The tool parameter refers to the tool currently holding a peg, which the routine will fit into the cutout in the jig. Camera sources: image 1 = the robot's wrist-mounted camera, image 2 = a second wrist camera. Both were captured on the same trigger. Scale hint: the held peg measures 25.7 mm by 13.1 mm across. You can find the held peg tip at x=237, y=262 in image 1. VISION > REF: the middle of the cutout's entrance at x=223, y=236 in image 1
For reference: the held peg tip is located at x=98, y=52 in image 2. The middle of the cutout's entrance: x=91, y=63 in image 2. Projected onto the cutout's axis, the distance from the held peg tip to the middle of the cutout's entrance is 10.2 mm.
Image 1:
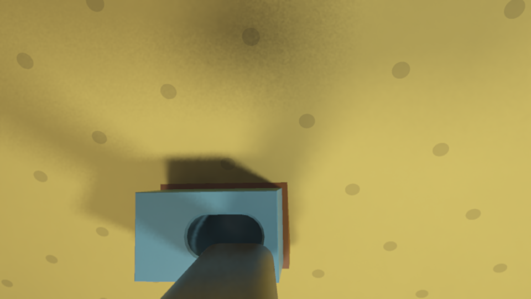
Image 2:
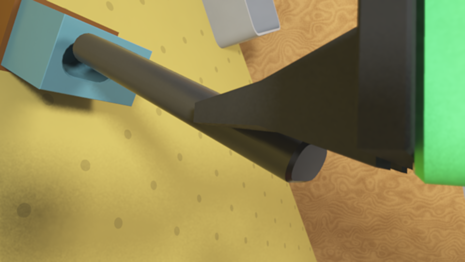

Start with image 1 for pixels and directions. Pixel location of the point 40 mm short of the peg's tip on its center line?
x=225, y=295
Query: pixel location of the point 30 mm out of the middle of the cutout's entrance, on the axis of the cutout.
x=203, y=252
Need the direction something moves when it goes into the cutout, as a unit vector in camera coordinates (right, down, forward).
[0.09, 0.07, 0.99]
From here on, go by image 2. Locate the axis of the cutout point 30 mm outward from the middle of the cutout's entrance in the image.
x=133, y=85
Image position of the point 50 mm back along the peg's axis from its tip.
x=171, y=90
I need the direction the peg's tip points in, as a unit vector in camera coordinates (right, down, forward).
[-0.75, -0.41, 0.52]
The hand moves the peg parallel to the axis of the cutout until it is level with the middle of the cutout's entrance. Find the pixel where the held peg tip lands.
x=84, y=45
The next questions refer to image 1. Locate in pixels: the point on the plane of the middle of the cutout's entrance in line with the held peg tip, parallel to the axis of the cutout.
x=241, y=256
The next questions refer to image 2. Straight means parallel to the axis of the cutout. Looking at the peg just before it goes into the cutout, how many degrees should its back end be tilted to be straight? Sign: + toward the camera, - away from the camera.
-5°
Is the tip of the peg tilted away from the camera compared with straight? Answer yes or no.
yes
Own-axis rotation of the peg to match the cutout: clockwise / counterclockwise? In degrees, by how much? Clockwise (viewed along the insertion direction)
counterclockwise, 1°
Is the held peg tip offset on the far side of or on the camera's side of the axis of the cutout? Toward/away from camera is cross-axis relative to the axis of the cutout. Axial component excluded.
camera's side
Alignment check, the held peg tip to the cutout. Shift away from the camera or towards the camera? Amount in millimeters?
away, 7.6 mm
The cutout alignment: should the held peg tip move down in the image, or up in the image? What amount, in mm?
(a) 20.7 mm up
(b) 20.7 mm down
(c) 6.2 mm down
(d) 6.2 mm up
c
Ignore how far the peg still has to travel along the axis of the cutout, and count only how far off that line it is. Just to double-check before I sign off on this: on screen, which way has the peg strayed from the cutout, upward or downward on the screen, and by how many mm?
Upward, 6.2 mm
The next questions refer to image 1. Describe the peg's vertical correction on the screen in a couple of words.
Move it up
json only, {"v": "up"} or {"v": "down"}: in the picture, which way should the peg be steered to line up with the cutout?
{"v": "up"}
